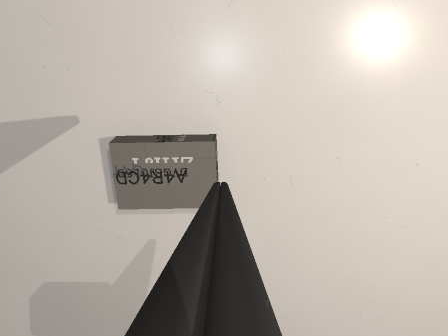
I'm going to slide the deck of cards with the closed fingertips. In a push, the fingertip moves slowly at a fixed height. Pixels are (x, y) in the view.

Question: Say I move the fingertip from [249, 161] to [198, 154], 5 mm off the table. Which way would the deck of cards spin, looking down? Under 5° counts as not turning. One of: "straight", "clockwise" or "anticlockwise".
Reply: anticlockwise
